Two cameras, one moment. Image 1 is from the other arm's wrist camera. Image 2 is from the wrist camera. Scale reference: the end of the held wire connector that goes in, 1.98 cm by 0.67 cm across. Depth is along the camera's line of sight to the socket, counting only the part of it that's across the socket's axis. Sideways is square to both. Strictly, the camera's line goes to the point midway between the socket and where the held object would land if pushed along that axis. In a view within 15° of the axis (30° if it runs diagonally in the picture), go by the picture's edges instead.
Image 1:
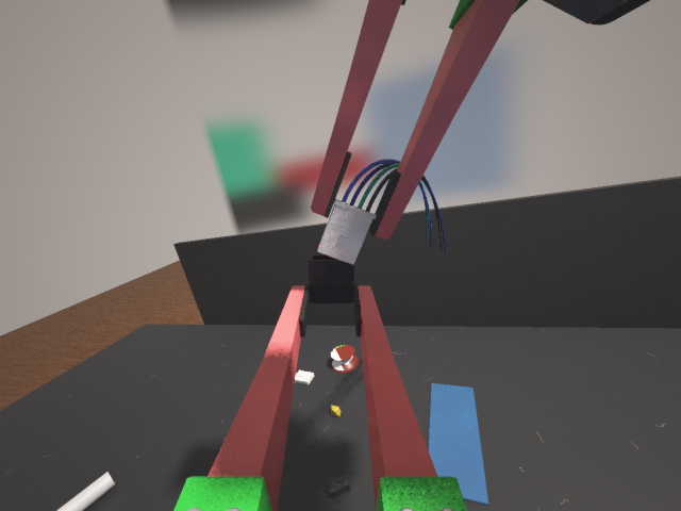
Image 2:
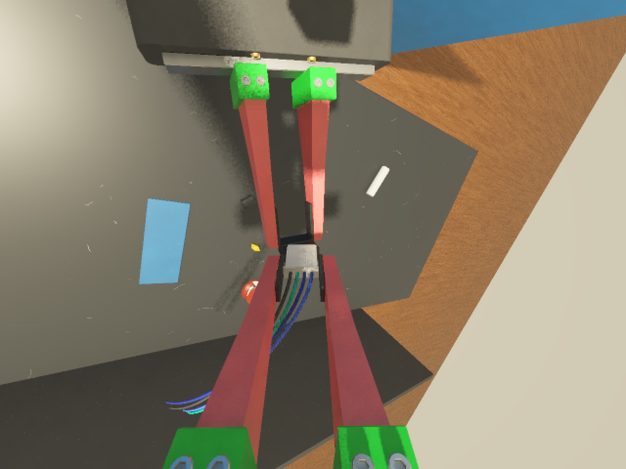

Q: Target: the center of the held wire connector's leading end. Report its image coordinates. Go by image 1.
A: (335, 256)

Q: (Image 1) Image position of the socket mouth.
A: (331, 257)

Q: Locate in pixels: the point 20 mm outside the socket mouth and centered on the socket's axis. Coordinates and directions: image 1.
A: (331, 221)

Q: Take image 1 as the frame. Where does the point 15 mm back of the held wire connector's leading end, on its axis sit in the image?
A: (346, 230)

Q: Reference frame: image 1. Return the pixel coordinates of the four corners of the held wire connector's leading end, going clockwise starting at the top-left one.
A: (317, 248), (353, 261), (353, 265), (317, 252)

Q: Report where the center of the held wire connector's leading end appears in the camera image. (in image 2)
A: (301, 248)

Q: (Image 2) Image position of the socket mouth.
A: (303, 257)

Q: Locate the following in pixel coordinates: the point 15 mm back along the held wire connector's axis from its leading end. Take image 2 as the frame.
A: (301, 261)

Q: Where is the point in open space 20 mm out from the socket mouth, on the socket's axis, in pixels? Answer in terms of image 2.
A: (313, 272)

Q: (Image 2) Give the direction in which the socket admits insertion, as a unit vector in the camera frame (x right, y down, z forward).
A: [-0.37, -0.44, 0.82]

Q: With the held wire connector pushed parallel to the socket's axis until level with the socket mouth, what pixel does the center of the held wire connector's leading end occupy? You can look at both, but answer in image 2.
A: (300, 246)

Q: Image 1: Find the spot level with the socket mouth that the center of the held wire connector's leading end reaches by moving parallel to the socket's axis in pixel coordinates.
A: (335, 263)

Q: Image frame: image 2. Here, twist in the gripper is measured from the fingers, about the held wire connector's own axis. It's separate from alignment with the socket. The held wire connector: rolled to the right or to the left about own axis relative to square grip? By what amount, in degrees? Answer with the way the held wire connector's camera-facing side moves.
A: 0°

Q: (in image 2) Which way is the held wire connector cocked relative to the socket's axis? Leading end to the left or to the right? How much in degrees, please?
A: 19° right

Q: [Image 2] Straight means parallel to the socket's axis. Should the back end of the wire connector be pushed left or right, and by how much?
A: Right, 19°

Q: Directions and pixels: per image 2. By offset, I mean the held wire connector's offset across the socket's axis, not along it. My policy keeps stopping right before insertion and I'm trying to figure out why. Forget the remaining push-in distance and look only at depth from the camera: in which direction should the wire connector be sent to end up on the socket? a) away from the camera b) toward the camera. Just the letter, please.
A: a

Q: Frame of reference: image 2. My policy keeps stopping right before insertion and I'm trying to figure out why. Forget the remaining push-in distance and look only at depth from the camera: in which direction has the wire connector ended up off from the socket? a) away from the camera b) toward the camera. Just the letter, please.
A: b
